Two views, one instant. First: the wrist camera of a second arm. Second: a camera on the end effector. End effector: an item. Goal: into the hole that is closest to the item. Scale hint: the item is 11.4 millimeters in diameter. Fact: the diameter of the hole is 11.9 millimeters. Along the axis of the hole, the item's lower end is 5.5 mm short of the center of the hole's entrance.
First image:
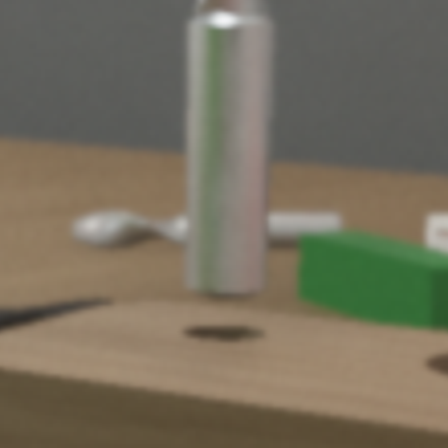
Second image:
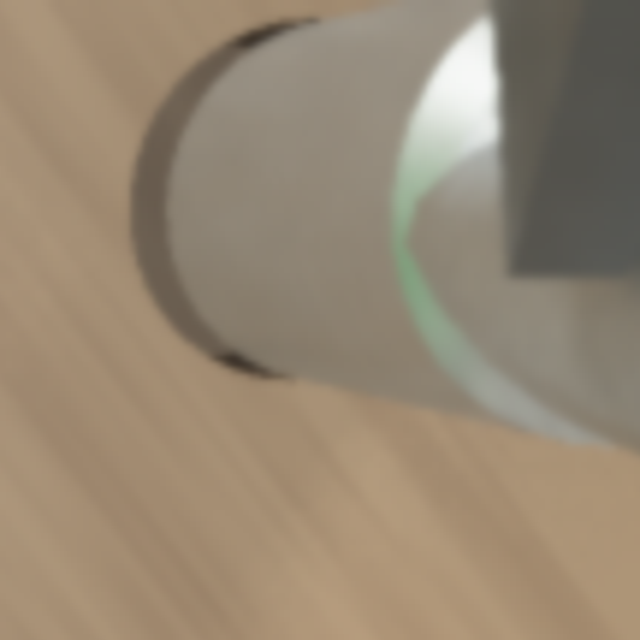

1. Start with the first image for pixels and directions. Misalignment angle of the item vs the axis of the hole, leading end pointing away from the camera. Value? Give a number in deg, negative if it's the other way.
0
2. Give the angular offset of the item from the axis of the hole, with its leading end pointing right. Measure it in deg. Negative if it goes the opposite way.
0
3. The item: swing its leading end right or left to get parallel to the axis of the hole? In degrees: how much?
0°
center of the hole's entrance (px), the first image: [224, 332]
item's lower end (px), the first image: [225, 294]
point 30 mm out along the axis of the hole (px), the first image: [229, 116]
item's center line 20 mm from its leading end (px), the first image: [229, 149]
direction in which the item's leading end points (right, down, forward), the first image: [-0.03, 0.98, 0.17]
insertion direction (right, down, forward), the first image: [-0.03, 0.98, 0.17]
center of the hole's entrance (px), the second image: [301, 202]
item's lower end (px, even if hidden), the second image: [333, 202]
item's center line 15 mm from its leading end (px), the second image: [432, 202]
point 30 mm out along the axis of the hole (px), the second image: [507, 202]
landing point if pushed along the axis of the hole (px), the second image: [302, 202]
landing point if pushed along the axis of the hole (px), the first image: [224, 332]
